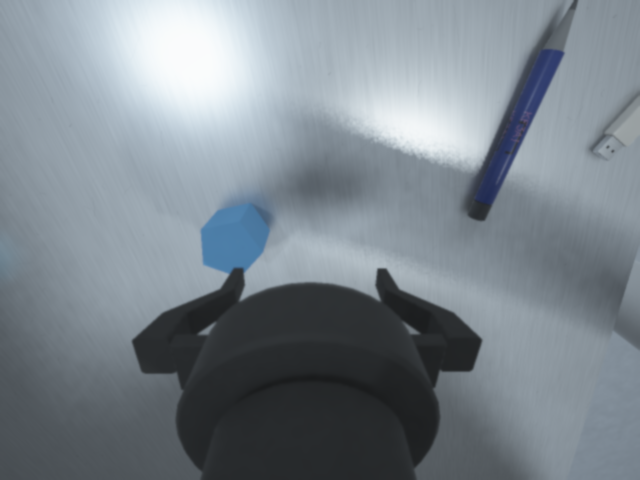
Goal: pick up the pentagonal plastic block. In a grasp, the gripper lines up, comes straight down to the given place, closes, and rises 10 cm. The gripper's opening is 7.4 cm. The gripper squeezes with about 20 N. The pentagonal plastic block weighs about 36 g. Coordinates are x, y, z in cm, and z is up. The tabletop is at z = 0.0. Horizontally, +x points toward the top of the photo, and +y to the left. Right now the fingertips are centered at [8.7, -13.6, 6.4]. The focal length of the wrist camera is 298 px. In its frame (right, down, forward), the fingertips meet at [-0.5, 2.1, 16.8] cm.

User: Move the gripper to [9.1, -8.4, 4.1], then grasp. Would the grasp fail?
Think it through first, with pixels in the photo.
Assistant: Open fingertips: [167, 253] and [287, 254]
Their height above the table: 4.1 cm
Way in: clear.
Between the pads: nothing. They close 0.4 cm short of it.
Answer: Yes

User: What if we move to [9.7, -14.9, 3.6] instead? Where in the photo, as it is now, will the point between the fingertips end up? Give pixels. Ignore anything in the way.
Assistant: [331, 240]

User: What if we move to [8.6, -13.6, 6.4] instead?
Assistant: [310, 279]

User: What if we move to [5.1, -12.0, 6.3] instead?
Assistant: [285, 327]

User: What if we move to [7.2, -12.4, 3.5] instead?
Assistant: [293, 273]

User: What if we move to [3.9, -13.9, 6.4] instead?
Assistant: [316, 342]

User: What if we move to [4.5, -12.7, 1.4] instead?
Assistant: [299, 289]

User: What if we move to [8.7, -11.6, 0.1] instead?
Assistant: [285, 232]

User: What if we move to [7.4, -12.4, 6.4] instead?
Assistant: [290, 297]
